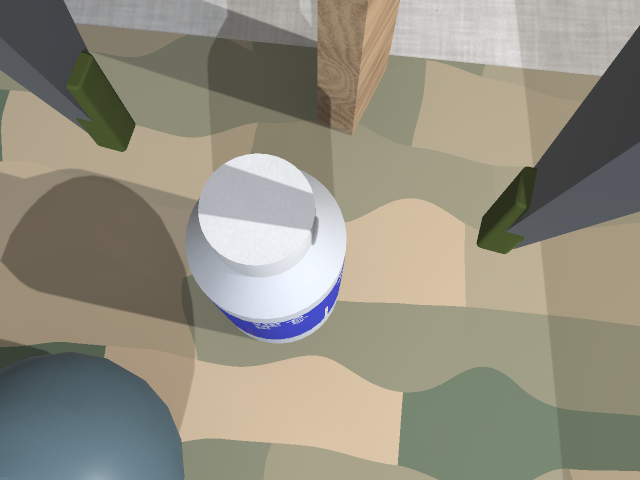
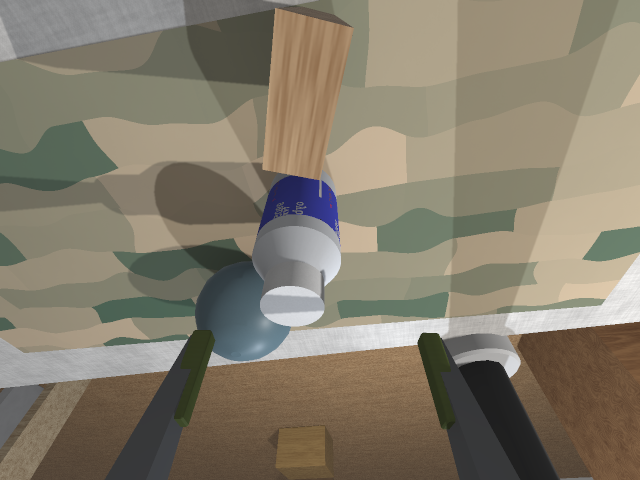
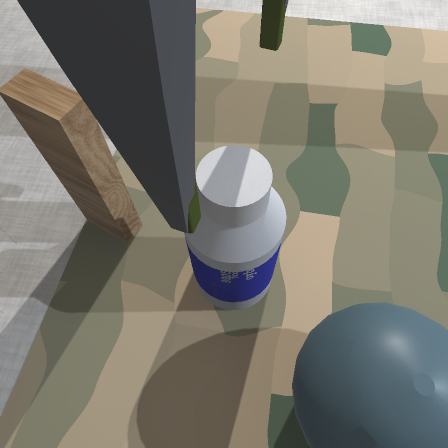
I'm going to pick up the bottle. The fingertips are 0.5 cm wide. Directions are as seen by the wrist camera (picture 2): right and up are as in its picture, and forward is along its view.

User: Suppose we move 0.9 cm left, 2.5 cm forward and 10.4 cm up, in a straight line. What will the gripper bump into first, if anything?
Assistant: Nothing

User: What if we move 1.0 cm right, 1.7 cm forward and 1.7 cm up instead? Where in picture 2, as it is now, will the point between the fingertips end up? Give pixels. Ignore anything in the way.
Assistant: (339, 285)
